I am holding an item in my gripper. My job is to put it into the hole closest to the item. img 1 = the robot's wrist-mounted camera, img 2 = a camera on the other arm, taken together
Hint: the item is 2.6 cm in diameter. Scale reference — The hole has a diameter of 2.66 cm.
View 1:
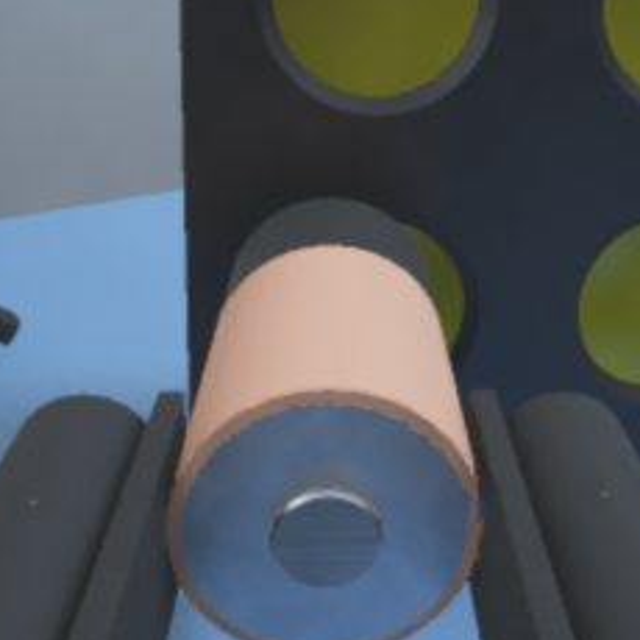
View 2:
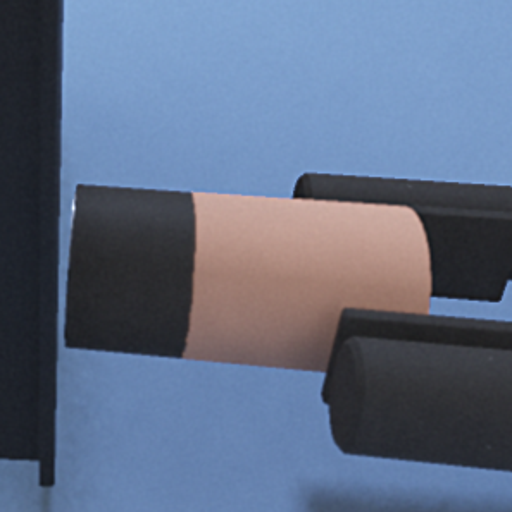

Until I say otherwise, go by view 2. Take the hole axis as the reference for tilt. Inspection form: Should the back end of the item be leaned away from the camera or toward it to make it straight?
The back end should be leaned 2° away from the camera.
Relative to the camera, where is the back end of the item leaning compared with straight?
Toward the camera
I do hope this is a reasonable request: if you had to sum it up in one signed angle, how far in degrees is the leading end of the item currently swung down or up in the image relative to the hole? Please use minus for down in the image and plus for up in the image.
+4°
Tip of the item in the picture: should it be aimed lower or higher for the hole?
lower
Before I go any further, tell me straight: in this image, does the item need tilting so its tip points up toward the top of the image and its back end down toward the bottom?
No
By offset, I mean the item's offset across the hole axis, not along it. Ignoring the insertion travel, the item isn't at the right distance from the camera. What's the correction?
Move it farther from the camera.
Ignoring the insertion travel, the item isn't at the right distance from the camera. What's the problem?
It's too close to the camera.
